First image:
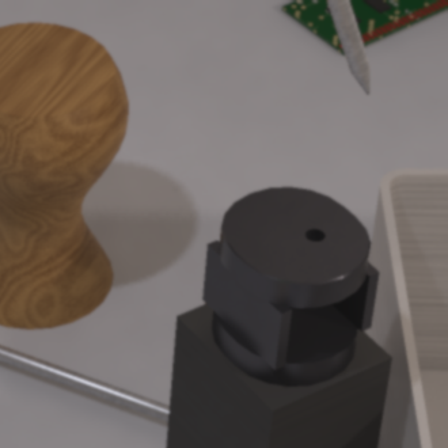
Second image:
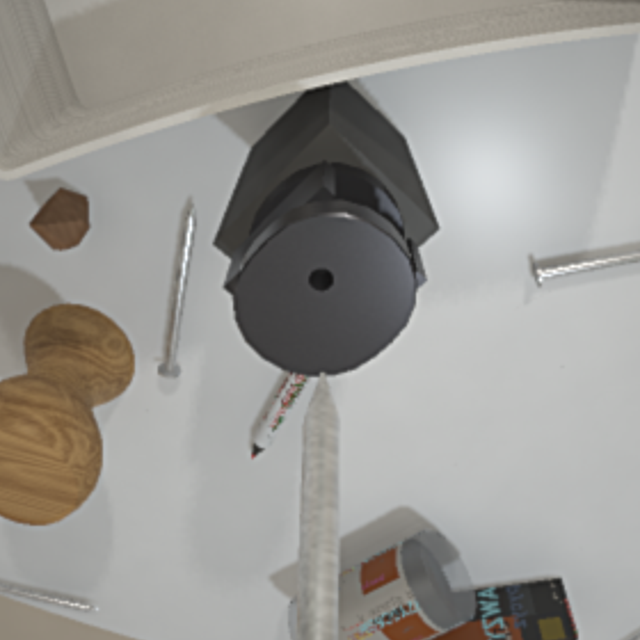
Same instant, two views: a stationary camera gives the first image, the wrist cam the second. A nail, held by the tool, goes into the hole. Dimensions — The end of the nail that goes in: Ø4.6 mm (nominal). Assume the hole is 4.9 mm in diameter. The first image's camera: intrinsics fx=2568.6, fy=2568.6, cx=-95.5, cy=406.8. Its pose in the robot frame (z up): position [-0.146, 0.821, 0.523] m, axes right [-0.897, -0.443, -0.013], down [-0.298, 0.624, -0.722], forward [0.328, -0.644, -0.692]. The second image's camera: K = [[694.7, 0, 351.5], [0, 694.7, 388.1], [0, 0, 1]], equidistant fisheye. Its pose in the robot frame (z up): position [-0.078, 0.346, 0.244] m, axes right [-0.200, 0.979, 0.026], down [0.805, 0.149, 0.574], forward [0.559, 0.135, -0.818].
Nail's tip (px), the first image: [368, 93]
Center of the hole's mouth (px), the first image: [315, 235]
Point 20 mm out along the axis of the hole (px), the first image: [323, 169]
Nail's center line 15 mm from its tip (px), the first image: [350, 39]
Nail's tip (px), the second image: [323, 374]
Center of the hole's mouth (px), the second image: [321, 279]
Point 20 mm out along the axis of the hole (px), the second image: [319, 332]
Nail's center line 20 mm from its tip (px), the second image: [319, 516]
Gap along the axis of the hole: 44 mm
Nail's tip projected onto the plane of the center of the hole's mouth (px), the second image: [325, 241]
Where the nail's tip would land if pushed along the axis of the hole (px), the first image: [347, 242]

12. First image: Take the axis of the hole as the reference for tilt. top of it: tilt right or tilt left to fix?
right

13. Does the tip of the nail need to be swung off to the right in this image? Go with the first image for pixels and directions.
No.

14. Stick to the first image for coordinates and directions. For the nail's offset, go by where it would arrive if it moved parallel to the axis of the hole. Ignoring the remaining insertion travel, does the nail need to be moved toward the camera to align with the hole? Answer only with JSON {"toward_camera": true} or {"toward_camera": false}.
{"toward_camera": false}

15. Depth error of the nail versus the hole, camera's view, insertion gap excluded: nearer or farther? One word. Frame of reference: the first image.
nearer

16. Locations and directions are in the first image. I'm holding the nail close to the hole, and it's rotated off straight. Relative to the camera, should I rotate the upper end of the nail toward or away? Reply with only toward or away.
toward
